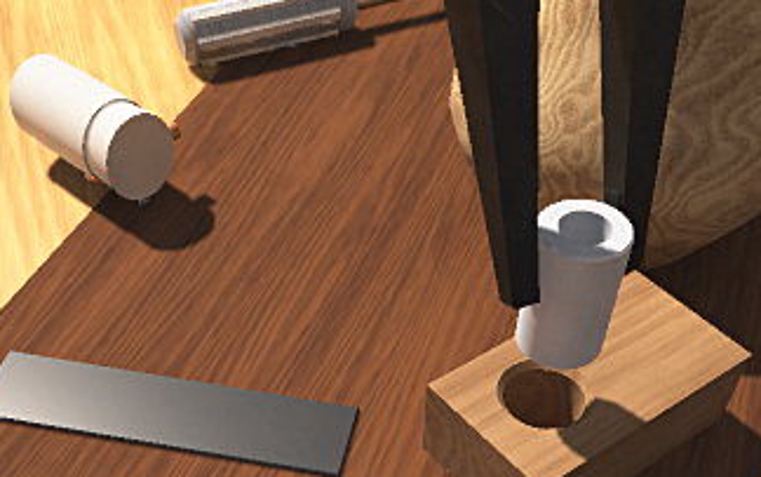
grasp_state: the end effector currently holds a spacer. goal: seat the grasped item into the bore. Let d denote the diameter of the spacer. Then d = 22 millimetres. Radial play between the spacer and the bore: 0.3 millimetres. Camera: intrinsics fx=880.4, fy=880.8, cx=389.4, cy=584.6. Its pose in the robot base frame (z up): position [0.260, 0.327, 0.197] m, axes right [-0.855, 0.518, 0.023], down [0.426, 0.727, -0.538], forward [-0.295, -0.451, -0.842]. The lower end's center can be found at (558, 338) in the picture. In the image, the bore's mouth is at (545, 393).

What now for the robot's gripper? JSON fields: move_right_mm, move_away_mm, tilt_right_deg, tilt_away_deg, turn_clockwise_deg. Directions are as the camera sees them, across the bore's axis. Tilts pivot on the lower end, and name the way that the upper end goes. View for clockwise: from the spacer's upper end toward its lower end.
{"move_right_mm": -0.1, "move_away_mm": -0.1, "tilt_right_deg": 0, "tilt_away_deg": 0, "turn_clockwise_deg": 0}
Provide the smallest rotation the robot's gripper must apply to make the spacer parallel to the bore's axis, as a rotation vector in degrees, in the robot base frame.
[0, 0, 0]
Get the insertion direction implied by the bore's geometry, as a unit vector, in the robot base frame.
[0.00, 0.00, -1.00]
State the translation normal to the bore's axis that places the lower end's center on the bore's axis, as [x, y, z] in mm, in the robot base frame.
[0.2, 0.0, 0.0]
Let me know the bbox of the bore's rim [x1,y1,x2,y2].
[504, 363, 586, 424]
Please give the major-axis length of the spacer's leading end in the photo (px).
88 px
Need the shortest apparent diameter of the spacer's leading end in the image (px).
59 px
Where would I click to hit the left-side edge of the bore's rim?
(504, 384)
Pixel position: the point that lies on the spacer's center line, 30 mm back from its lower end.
(583, 234)
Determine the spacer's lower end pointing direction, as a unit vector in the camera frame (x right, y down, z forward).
[-0.02, 0.54, 0.84]
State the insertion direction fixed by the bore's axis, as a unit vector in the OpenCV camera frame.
[-0.02, 0.54, 0.84]
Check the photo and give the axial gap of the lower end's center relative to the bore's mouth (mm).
19 mm
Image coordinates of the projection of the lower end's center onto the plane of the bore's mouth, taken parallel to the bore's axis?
(545, 393)
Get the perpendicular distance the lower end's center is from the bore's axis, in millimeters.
0 mm
